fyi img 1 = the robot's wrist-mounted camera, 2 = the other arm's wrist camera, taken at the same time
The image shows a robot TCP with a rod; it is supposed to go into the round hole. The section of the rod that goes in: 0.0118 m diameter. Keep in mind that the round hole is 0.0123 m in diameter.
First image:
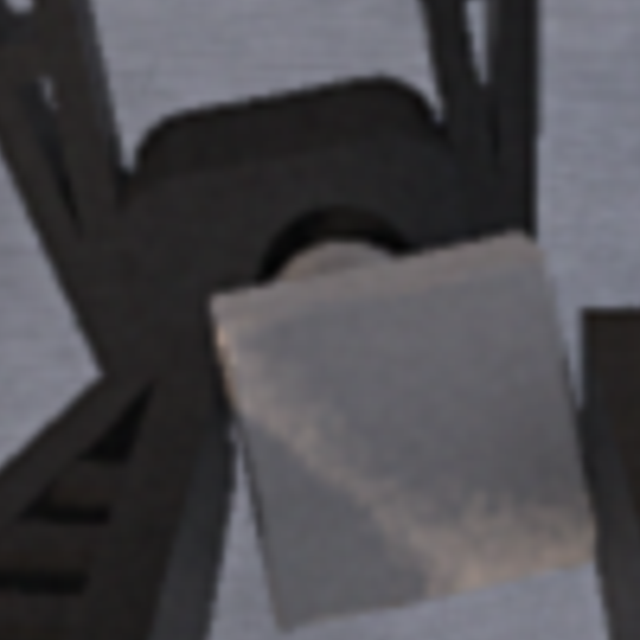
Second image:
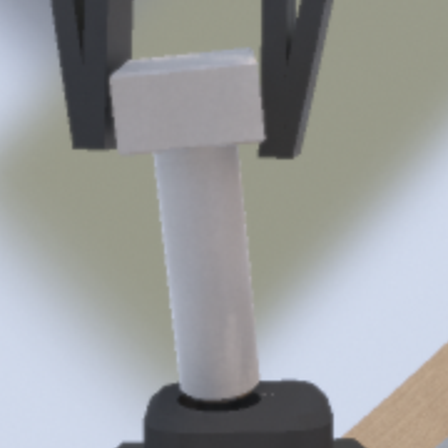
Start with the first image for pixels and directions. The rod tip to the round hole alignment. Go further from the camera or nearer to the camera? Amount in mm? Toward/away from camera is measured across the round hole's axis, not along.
2.7 mm nearer

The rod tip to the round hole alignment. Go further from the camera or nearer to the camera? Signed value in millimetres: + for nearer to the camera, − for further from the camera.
2.7

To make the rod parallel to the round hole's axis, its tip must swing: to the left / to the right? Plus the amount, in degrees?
4° right

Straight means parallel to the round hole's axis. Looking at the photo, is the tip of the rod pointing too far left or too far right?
It's pointing too far left.

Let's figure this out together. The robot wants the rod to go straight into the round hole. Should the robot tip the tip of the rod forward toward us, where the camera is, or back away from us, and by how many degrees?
Forward toward us, 10 degrees.
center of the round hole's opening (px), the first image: [337, 279]
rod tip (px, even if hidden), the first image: [341, 315]
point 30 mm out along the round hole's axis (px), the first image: [353, 422]
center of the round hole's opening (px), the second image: [218, 399]
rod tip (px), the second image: [220, 387]
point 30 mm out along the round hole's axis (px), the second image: [216, 198]
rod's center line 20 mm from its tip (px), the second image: [207, 263]
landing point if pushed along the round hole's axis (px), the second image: [220, 394]
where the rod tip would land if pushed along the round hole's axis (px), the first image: [341, 311]
